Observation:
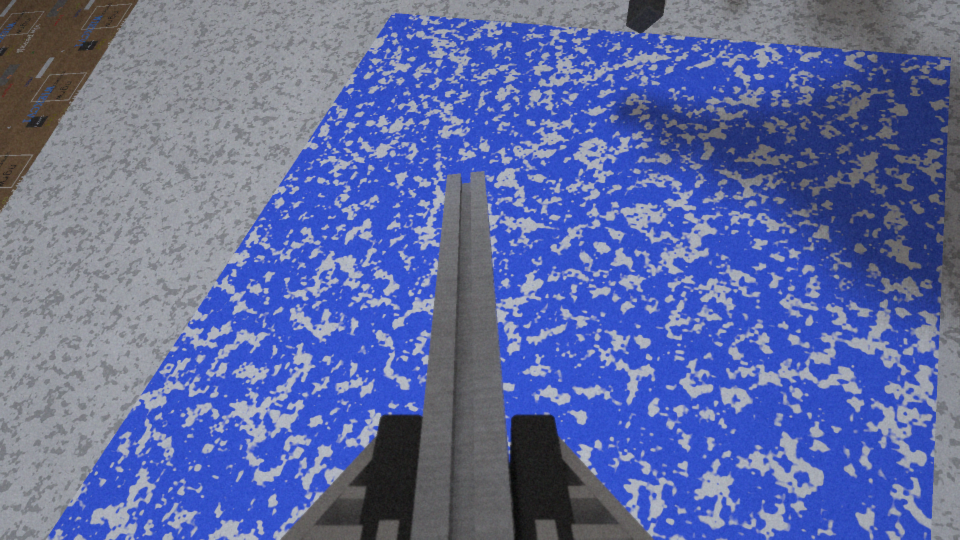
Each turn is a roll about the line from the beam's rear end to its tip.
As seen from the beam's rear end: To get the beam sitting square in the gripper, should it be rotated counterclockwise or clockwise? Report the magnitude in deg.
clockwise, 6°
